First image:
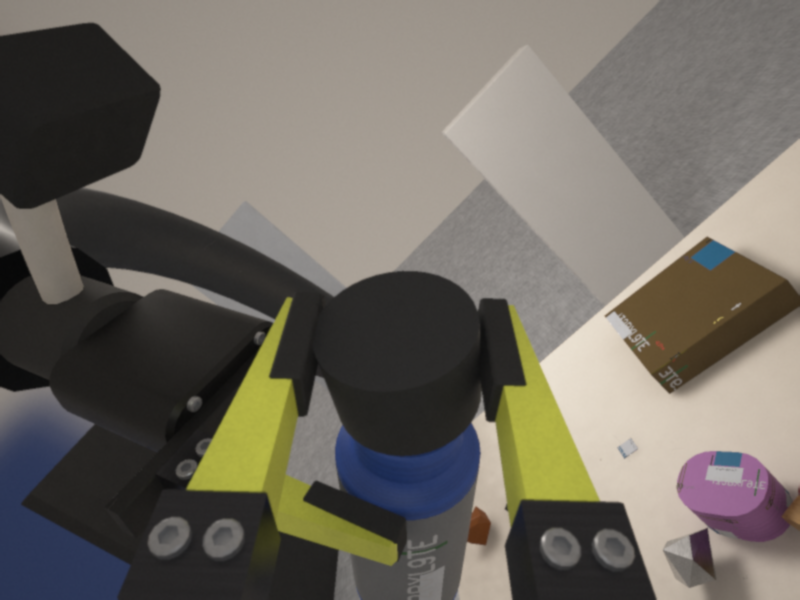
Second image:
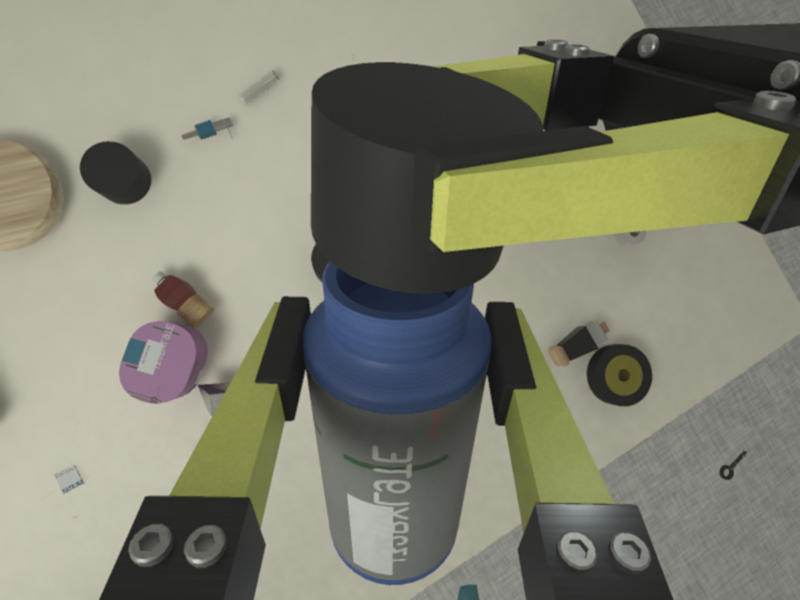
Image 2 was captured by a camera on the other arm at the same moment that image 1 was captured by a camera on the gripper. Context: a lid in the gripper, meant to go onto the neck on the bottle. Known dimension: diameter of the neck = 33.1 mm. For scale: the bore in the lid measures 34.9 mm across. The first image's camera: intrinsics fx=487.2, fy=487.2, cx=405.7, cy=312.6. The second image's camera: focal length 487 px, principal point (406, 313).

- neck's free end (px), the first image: (407, 409)
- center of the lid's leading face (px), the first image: (408, 391)
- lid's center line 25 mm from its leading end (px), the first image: (395, 326)
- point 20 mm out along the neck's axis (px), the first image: (407, 360)
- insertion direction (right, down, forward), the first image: [0.00, 0.77, 0.64]
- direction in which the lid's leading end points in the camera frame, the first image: [0.13, 0.72, 0.68]
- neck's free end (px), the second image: (398, 273)
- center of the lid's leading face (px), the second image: (407, 230)
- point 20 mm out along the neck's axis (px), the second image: (400, 187)
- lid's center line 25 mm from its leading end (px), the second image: (428, 109)
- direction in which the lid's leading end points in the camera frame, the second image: [-0.14, 0.71, 0.69]
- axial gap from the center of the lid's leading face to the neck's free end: 10.2 mm
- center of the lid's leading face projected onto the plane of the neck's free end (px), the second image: (406, 271)
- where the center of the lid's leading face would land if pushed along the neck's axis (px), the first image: (408, 415)
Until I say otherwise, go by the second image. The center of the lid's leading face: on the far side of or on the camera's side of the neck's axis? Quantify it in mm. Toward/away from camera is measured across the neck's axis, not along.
far side, 0.9 mm
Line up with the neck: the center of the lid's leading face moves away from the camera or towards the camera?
towards
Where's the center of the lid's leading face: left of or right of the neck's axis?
right
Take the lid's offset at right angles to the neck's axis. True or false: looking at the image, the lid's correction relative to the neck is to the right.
False
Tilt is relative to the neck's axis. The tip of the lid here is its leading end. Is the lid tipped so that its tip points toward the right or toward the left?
Its tip points toward the left.
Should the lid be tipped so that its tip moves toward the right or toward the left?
Its tip should move toward the right.
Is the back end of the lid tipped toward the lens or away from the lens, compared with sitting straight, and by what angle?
Toward the lens, 5°
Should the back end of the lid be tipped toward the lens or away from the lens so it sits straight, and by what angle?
Away from the lens, 5°
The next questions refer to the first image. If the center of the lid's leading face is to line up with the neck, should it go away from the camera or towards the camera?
away
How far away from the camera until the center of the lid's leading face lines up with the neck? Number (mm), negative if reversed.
1.9
